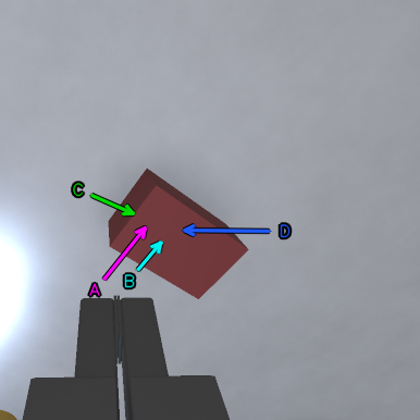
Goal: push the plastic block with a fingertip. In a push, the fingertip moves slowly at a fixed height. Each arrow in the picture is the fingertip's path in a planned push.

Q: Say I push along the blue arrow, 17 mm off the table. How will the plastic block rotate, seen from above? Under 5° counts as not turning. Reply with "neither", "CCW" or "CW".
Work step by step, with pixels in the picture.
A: The push goes from (268, 231) to (184, 230).
In the picture, it goes mostly left.
The center of mass is at (172, 234). Projected to the push's height, it's at (170, 229).
The push's line passes through the center of mass.
Pushing left, through the center of mass, slides it with almost no turn.
Answer: neither
